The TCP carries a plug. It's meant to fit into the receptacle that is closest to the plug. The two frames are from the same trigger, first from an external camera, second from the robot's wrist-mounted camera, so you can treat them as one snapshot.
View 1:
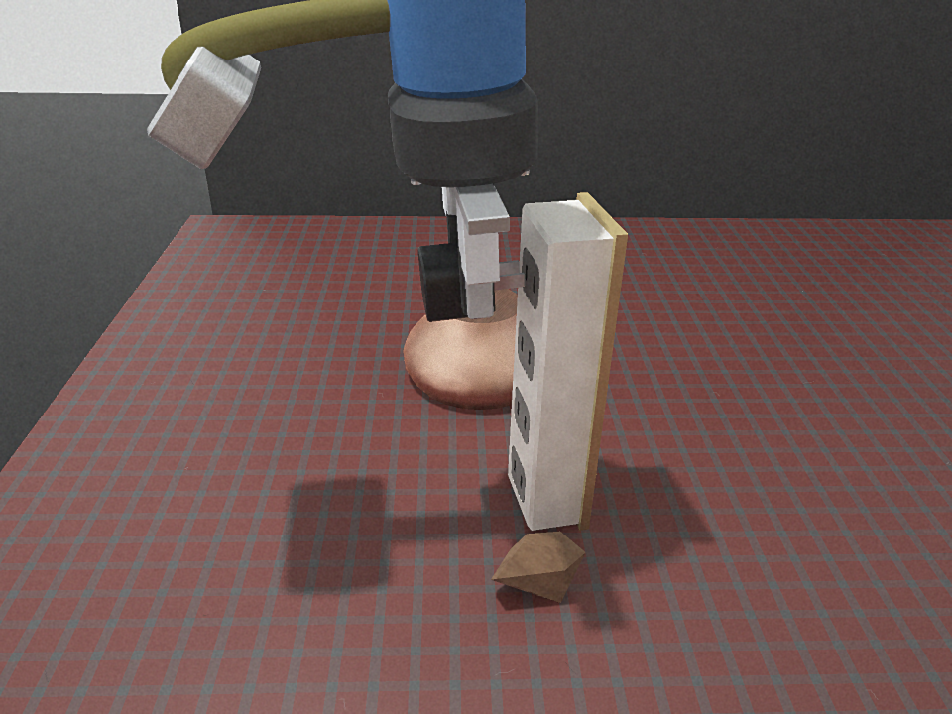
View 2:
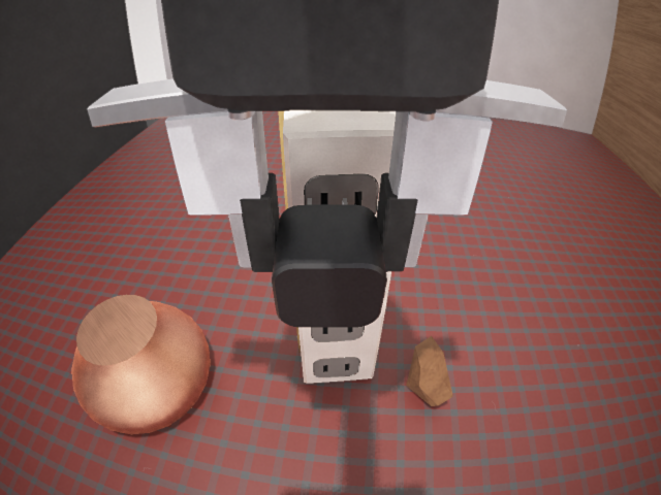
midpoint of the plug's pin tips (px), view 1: (521, 273)
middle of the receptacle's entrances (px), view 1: (530, 278)
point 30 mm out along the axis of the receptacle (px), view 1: (464, 283)
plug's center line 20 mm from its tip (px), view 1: (478, 277)
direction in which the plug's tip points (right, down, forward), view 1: [0.99, -0.12, 0.10]
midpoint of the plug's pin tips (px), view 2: (327, 204)
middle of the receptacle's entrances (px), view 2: (341, 200)
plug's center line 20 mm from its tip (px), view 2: (327, 240)
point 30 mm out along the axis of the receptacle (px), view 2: (352, 251)
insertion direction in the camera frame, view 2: [-0.06, -0.62, 0.78]
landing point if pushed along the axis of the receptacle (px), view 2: (326, 201)
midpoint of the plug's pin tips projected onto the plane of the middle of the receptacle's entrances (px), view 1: (526, 272)

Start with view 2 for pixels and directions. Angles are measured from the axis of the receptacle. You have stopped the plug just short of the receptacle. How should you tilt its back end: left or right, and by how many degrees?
Right, 4°

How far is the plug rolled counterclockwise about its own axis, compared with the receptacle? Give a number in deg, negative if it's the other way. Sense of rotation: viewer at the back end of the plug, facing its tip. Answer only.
-1

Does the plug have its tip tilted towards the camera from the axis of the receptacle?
yes

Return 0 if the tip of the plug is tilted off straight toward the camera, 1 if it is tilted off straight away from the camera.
0

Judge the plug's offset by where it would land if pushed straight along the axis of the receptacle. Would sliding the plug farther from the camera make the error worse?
No

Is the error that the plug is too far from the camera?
No

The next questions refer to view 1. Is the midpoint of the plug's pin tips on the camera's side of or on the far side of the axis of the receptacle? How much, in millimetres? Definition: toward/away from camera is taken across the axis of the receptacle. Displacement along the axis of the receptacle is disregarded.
5 mm to the far side
